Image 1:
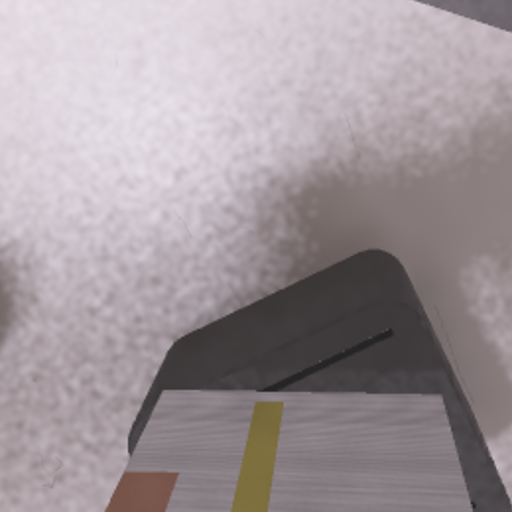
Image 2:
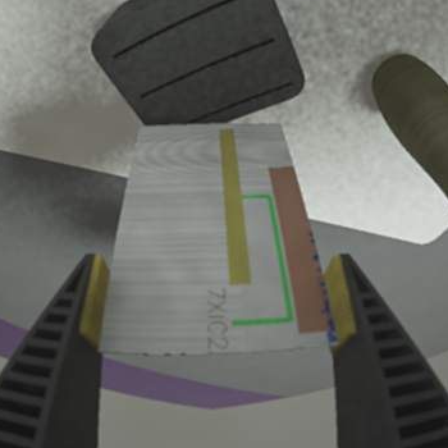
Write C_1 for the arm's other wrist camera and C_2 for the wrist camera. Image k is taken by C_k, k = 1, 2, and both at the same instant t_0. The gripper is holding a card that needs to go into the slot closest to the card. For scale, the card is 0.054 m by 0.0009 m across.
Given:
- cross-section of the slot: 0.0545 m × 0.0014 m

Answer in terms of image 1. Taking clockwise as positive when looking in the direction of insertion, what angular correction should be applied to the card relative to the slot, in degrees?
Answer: -25.4°

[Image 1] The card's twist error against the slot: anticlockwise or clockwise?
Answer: The twist error is clockwise.

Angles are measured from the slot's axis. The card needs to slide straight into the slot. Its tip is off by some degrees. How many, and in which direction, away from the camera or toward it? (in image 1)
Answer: 1.8 degrees, toward the camera.

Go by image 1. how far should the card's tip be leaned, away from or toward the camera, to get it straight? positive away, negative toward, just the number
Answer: +1.8°

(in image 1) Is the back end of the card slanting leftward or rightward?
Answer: It slants leftward.

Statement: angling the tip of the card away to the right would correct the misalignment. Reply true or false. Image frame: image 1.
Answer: false

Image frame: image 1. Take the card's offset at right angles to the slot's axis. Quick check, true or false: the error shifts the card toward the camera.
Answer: True

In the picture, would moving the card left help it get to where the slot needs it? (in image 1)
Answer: Yes
